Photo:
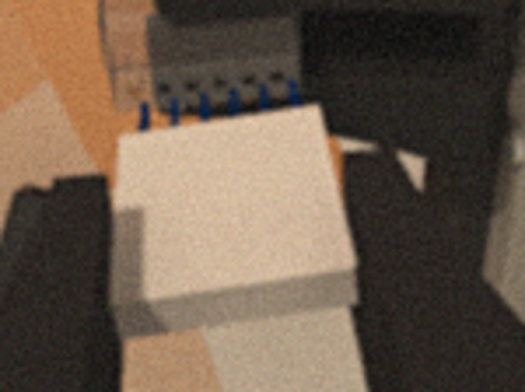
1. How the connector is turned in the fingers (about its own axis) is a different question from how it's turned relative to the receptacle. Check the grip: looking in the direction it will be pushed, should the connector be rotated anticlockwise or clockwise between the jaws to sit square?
It should be rotated clockwise between the jaws.
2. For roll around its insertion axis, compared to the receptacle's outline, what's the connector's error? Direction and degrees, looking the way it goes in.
Counterclockwise 4°
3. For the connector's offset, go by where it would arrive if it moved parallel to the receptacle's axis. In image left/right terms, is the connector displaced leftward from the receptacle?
No
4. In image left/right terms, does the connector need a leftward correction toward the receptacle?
Yes
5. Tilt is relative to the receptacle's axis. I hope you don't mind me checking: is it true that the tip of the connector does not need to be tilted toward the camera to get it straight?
No
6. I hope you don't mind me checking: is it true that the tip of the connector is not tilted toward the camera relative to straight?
Yes
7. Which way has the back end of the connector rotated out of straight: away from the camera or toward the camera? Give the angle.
Toward the camera, 5°
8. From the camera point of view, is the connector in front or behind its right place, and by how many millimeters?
In front, 1.7 mm
